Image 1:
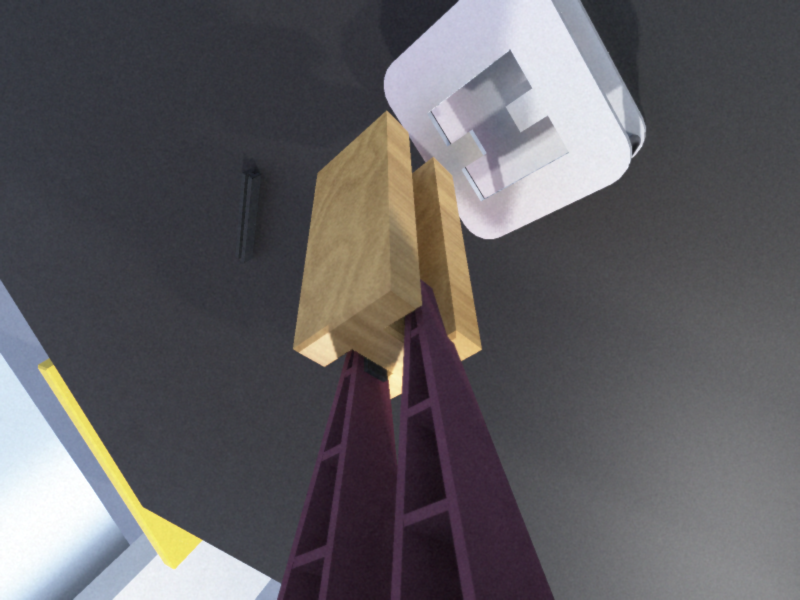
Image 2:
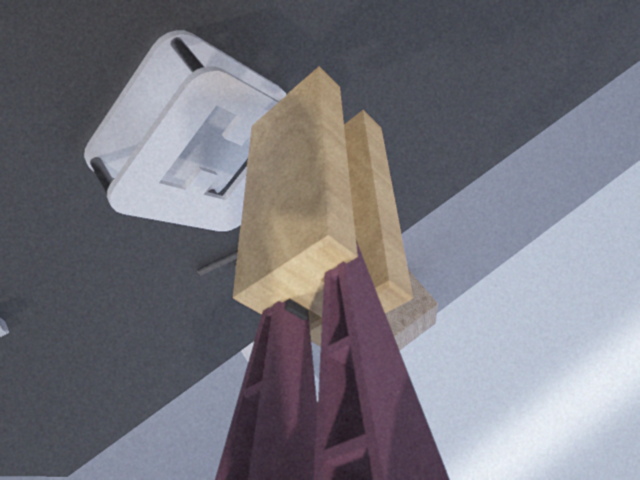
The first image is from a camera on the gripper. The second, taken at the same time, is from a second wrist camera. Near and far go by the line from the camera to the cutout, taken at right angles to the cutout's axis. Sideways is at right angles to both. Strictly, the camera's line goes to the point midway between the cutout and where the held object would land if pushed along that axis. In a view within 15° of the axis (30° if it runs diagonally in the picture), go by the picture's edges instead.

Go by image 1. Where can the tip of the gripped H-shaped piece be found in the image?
(385, 172)

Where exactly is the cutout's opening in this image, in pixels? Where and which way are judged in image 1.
(494, 132)

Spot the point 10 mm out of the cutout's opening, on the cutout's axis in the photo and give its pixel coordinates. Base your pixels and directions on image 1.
(483, 139)

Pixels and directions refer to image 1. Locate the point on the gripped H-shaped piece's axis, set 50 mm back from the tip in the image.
(386, 260)

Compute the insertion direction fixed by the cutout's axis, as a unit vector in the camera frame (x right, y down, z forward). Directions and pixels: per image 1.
[0.51, -0.50, 0.70]

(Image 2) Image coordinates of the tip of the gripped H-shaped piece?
(316, 124)

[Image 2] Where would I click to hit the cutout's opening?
(221, 157)

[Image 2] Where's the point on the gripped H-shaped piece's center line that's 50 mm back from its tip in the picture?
(320, 211)

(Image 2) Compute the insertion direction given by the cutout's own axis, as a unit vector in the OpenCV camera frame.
[-0.56, -0.70, 0.44]

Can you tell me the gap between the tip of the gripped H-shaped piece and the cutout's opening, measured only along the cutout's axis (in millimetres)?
19.3 mm

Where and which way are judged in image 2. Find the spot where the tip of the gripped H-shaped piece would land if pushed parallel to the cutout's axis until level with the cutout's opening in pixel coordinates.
(290, 96)

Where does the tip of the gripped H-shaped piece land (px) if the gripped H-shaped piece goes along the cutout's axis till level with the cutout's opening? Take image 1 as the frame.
(410, 156)

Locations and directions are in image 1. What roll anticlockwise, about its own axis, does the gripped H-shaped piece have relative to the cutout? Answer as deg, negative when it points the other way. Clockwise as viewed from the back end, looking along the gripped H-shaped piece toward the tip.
0

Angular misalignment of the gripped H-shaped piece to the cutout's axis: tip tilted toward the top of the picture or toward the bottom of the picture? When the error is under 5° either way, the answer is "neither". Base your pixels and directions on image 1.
Up

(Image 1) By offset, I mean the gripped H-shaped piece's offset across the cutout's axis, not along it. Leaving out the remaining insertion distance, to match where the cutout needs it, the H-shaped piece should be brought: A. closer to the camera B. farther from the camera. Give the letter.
A

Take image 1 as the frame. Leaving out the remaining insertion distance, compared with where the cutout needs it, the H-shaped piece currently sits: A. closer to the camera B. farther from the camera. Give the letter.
B

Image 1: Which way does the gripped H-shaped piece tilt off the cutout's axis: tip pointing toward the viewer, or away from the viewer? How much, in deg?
Away, 19°

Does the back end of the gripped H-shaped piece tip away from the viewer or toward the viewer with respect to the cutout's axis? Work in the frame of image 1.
Toward
